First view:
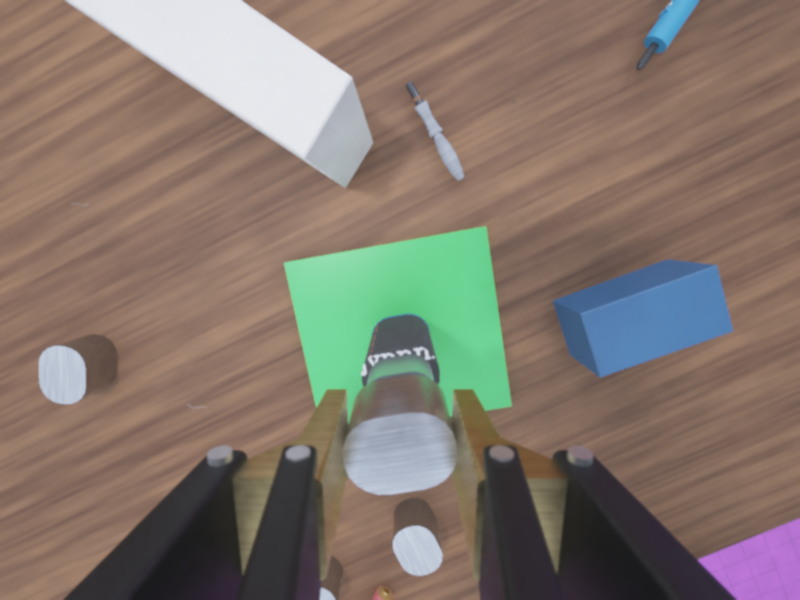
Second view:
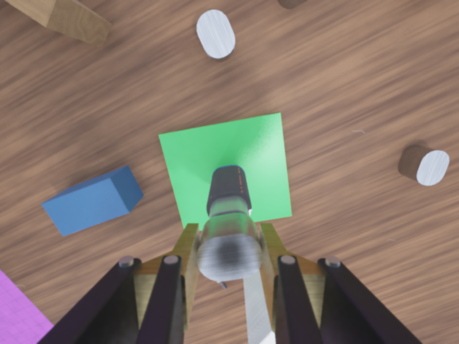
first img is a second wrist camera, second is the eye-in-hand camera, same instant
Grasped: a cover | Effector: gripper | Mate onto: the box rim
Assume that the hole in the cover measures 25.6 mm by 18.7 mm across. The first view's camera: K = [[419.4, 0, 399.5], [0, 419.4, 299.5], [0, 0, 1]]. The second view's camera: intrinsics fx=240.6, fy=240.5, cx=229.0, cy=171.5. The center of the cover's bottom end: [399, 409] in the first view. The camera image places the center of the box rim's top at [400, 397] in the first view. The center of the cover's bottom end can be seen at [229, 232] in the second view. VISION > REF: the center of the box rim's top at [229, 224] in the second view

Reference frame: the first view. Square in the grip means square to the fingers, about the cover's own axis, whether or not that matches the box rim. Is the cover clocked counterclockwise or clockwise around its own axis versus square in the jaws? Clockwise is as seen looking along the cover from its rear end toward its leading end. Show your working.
Across its leading end, its midline runs from [353, 417] to [446, 402]
Square in the fingers, that would run from [352, 409] to [447, 409]
So it's rolled about 10° counterclockwise
Answer: counterclockwise
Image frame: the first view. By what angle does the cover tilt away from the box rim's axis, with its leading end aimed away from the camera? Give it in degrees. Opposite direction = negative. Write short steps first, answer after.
Leading end at [399, 409]
20 mm back along its center line: [399, 447]
If it were straight, that would be at [399, 442]
The difference has a component of 5.2 px away from the camera
At about 3.58 px/mm, that's 5.2 / 3.58 = 1.5 mm
Its rear end leans asin(1.5 / 20) = 4° that way, so its leading end points toward the camera
Answer: -4
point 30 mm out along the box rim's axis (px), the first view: [400, 444]
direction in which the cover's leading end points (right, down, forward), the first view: [0.00, -0.24, 0.97]
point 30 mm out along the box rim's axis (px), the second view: [229, 258]
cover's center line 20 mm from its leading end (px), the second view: [229, 254]
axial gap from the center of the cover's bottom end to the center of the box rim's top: 9.1 mm
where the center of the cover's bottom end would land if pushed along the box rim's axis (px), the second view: [229, 224]
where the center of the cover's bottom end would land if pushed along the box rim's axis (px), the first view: [400, 398]
